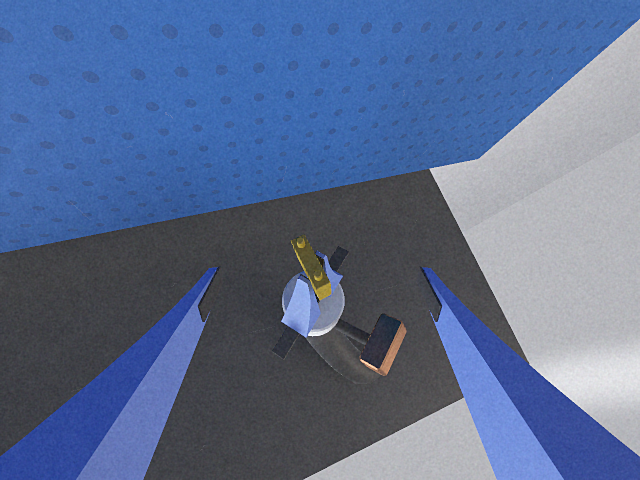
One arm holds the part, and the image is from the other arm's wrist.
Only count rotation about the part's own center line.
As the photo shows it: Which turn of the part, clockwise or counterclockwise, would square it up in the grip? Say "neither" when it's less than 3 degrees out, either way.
Counterclockwise
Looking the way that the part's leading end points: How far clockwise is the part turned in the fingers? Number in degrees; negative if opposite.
-32
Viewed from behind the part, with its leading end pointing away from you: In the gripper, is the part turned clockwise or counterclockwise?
Counterclockwise
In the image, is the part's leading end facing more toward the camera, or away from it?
Toward
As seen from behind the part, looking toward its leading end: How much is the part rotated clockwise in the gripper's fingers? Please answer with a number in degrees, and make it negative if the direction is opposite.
-32
